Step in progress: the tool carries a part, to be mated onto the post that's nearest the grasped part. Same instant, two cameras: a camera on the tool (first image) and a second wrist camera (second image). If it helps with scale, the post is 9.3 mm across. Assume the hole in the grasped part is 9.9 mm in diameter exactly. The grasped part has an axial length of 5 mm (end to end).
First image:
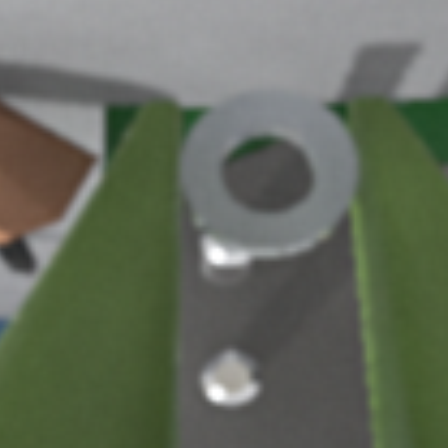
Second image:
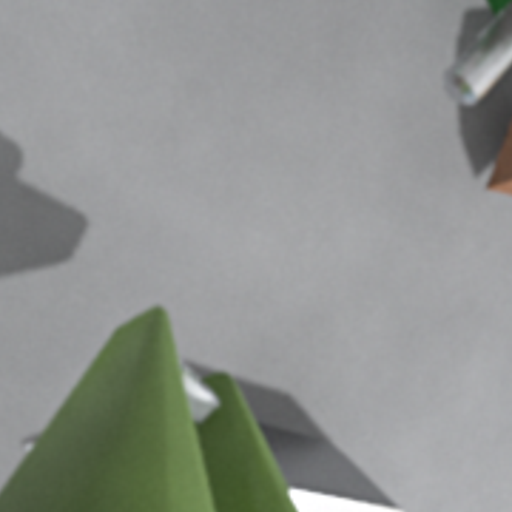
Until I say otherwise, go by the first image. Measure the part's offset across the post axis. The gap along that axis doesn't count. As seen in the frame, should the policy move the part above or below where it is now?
Above
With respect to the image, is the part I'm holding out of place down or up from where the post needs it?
down
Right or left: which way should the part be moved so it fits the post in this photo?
left
